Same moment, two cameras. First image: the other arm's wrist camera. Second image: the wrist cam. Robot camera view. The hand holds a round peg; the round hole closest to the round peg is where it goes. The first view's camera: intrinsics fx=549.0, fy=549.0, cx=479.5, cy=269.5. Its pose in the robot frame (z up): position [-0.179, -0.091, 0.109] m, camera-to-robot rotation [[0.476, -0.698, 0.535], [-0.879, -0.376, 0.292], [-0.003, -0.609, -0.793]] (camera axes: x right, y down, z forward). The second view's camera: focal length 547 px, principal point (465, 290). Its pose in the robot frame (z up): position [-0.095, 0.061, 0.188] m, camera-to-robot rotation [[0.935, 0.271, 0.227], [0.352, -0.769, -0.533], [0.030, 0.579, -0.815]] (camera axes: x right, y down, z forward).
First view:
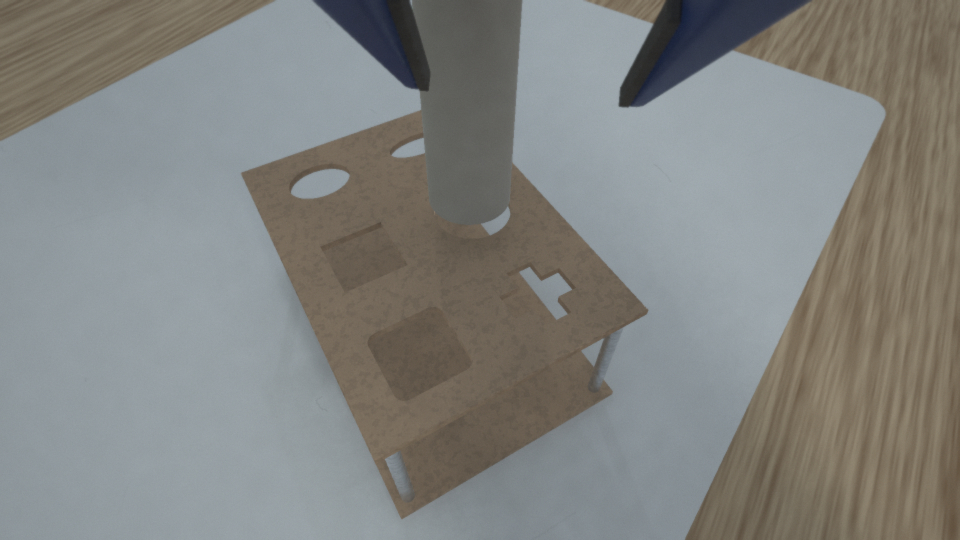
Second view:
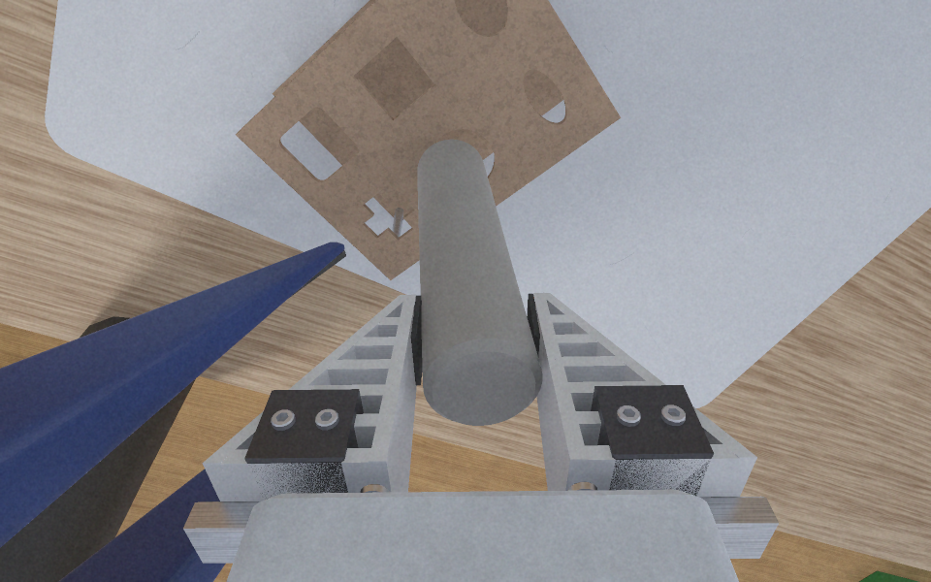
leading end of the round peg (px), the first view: (469, 200)
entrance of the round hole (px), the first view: (472, 209)
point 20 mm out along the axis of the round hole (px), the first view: (471, 168)
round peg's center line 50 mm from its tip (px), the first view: (467, 65)
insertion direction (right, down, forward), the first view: [0.00, 0.61, 0.79]
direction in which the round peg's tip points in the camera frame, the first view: [-0.01, 0.65, 0.76]
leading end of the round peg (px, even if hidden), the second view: (450, 170)
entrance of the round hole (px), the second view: (462, 161)
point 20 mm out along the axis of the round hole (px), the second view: (463, 180)
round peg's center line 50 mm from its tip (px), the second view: (459, 229)
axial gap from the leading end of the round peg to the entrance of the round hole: 10 mm
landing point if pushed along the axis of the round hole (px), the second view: (450, 161)
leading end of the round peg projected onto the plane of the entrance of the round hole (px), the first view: (470, 219)

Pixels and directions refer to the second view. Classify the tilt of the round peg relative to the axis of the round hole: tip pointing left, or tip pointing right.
left

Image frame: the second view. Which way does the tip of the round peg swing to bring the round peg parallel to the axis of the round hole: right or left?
right

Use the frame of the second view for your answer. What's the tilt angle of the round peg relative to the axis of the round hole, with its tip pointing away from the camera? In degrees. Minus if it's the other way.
0

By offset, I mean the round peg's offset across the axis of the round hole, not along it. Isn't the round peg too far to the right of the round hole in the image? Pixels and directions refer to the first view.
No

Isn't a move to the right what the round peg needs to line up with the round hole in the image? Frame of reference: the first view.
Yes

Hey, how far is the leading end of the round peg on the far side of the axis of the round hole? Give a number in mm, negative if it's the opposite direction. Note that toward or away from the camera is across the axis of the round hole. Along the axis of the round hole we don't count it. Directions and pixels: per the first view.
-5

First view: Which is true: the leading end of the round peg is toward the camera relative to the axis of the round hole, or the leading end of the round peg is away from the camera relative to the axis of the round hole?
toward
